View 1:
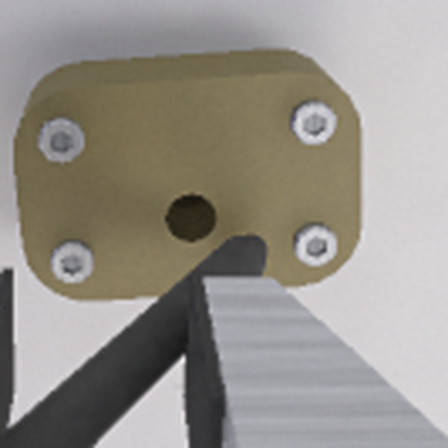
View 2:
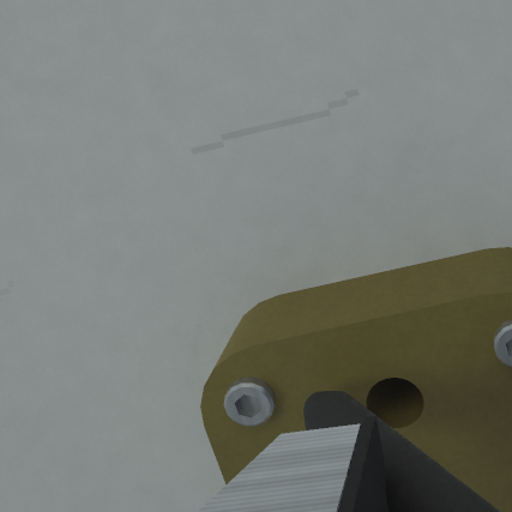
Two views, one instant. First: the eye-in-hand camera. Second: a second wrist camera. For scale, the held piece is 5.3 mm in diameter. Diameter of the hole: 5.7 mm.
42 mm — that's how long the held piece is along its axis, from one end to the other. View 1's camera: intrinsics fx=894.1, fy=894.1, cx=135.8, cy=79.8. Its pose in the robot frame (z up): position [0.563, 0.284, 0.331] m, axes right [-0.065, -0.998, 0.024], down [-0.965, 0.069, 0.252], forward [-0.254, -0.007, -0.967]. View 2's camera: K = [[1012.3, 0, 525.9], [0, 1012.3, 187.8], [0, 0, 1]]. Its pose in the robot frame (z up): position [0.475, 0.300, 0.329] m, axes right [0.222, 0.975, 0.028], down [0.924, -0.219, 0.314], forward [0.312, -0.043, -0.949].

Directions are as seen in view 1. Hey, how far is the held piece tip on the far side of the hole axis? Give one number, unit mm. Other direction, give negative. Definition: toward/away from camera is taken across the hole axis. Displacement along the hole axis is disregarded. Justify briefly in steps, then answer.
View 1: leading end at (254, 247), hole at (191, 218)
View 2: leading end at (318, 406), hole at (395, 403)
Let g be the gap along the axis, d the offset away from view 1's camera, and s the offset to the right in view 1
s ≈ 5.8 mm
In view 1 it looks 4.4 mm out along the axis: 0.41 g + 0.91 d - 0.07 s = 4.4
In view 2 it looks 1.5 mm out along the axis: 0.51 g - 0.69 d + 0.51 s = 1.5
Solving: g = 2.7 mm, d = 4.1 mm
Answer: 4.1
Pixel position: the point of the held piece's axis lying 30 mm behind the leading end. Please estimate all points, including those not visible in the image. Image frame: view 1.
(101, 391)
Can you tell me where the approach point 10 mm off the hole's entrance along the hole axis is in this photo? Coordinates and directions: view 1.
(199, 258)
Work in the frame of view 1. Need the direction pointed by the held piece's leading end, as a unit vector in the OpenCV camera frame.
[0.52, -0.24, 0.82]
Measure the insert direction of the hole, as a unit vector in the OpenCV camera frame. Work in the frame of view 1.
[-0.02, -0.25, 0.97]
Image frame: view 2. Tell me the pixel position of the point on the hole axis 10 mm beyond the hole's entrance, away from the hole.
(384, 460)
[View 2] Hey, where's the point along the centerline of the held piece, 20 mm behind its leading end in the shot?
(416, 489)
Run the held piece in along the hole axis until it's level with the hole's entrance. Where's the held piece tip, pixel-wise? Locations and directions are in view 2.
(322, 392)
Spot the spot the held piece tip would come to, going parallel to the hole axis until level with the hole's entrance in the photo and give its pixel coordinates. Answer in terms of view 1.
(251, 237)
